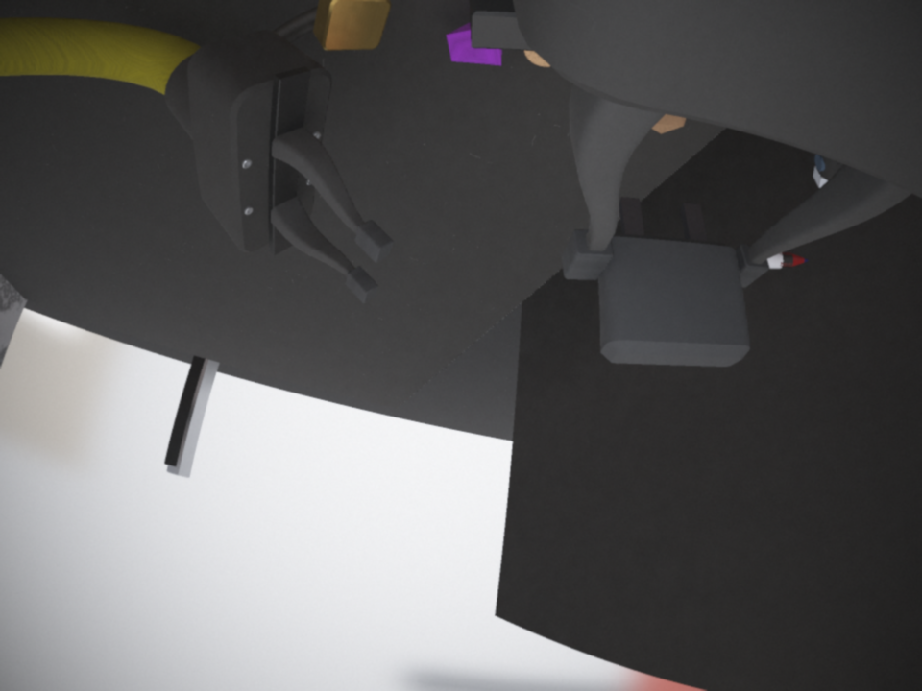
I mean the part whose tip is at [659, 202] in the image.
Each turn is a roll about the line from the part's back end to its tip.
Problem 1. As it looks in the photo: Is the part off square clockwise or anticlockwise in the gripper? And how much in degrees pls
8 deg anticlockwise
